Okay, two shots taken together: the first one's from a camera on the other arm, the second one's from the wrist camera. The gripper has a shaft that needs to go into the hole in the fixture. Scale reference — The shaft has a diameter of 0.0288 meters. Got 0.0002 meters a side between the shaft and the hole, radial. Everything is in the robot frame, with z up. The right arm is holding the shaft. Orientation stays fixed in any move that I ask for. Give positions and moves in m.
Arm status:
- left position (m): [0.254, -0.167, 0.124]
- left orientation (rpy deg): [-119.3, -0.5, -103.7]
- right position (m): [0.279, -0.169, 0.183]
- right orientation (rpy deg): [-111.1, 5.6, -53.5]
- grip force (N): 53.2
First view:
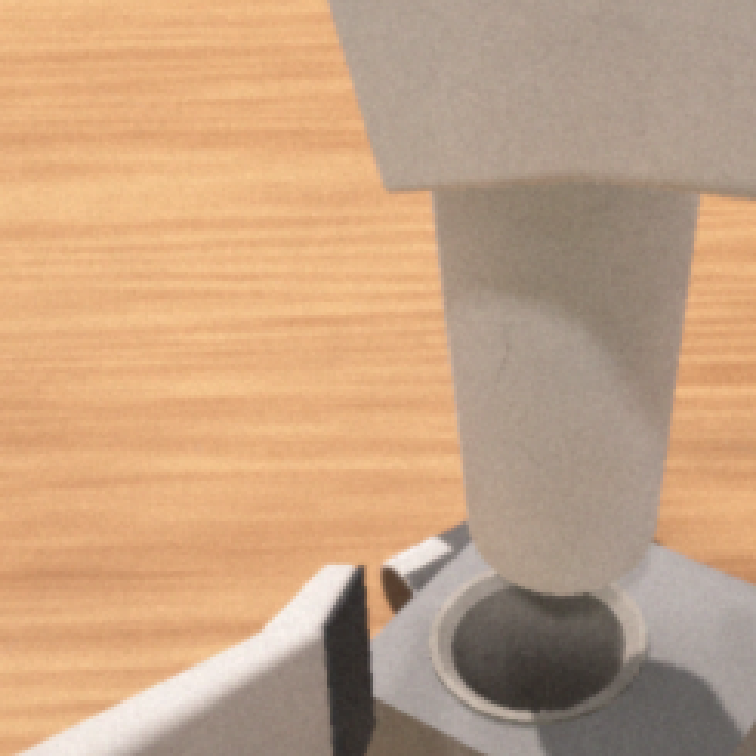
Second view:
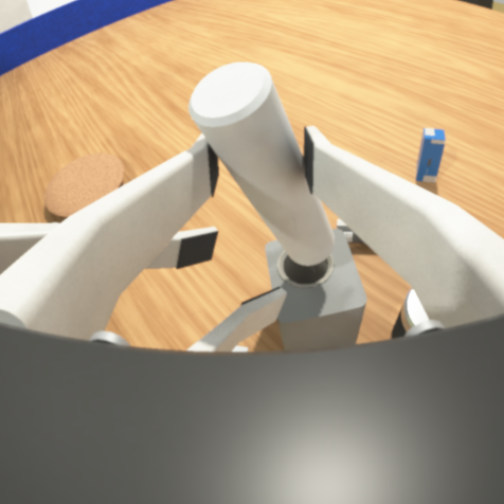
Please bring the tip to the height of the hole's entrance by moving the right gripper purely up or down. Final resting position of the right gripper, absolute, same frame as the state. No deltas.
[0.279, -0.169, 0.158]
